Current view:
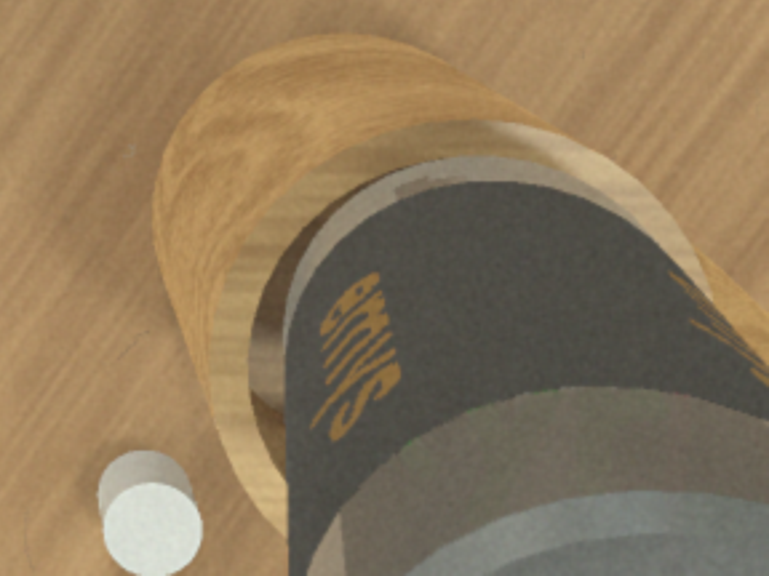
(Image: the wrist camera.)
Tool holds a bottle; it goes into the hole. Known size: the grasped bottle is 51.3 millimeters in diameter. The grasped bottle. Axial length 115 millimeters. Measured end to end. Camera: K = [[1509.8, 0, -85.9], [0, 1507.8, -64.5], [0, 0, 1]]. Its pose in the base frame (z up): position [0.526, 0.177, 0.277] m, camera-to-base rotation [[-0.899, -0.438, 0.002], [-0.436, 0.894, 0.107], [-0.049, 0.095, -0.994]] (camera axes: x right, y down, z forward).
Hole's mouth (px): (462, 366)
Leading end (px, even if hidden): (481, 342)
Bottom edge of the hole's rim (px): (455, 569)
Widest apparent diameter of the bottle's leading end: 379 px
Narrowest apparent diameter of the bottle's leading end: 342 px
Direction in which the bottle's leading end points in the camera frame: [0.23, -0.08, 0.97]
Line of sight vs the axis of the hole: 27°
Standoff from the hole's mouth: 6.0 mm
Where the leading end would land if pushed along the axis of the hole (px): (467, 326)
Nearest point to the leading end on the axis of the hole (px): (476, 383)
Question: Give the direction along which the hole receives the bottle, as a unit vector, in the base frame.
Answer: [0.00, 0.00, -1.00]
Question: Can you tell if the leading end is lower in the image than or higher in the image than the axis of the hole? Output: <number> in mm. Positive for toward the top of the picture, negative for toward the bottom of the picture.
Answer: 5.7
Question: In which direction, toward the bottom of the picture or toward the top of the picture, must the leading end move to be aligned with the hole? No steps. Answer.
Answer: Down
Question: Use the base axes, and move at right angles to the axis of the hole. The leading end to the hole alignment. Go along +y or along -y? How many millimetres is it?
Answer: +y, 5.3 mm
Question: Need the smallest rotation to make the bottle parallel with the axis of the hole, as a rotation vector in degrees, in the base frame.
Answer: [4, -10, 0]
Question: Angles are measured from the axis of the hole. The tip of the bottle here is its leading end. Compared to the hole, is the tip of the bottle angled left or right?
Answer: Right.
